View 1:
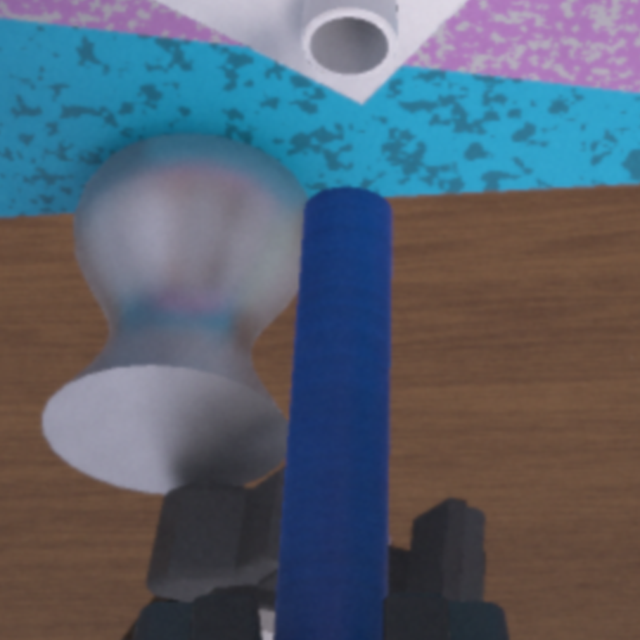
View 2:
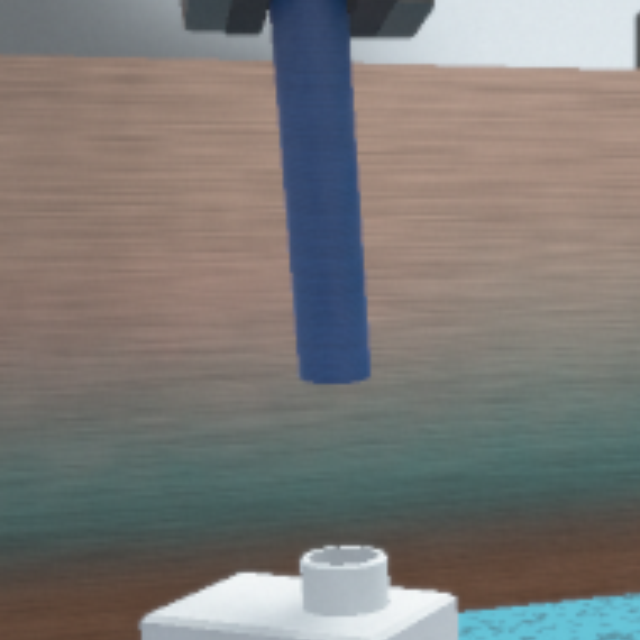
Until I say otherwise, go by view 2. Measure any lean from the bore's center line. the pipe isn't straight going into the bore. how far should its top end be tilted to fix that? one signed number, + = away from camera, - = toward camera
+5°

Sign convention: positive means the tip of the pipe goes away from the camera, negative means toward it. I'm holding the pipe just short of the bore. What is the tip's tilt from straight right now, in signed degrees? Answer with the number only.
5
